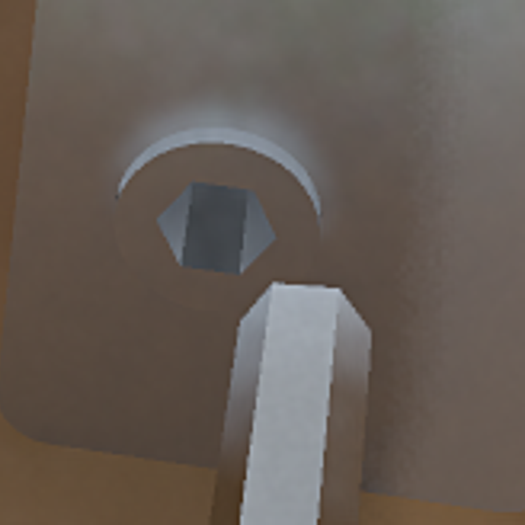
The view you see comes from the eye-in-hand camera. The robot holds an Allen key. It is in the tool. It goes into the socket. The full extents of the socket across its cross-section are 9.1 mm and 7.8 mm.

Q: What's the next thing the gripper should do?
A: Tilt the Allen key's rear end 2 deg right and 7 deg closer to the camera, pivoting on its tip. Turn it 8 deg clockwise, as seen from its rear end. Move the Allen key 7 mm left and 6 mm farther from the camera. Then guide it straight in.

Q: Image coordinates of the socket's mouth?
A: (216, 228)

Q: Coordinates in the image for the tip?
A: (306, 320)

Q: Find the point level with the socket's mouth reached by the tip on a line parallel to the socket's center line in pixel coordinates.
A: (314, 166)
